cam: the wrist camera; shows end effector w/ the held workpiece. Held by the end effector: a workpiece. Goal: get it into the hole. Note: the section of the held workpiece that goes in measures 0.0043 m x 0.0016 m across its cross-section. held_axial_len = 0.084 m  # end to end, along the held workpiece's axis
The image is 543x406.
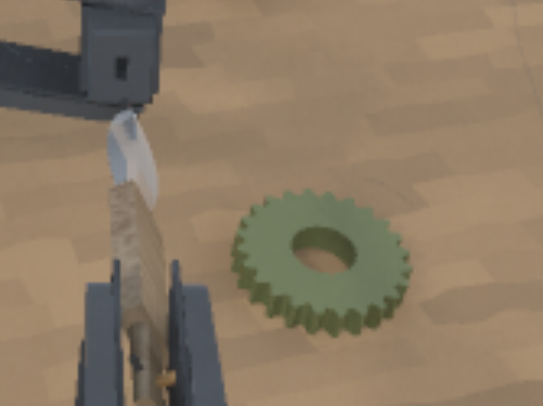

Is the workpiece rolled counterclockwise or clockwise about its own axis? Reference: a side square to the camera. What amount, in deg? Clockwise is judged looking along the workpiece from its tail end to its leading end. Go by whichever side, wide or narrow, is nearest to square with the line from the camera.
Hard to tell from this view: somewhere between 2° counterclockwise and 37° counterclockwise. I'd look again from closer, or from another side.

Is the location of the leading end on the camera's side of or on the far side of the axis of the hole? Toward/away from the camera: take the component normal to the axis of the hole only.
Far side

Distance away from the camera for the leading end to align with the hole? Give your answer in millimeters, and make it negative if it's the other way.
-2.8

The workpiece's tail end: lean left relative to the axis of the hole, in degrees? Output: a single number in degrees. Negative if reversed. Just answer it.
0

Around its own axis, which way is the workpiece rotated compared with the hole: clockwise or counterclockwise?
Counterclockwise

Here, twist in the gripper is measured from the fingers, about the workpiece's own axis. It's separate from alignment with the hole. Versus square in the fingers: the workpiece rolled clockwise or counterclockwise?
Counterclockwise

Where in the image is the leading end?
(128, 108)

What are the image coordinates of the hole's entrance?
(121, 68)

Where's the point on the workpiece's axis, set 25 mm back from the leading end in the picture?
(133, 179)

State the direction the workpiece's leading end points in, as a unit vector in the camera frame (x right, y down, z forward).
[0.01, -0.50, 0.87]

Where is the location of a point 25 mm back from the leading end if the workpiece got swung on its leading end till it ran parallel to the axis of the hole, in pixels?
(132, 181)

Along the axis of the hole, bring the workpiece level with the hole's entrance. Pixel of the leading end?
(126, 82)
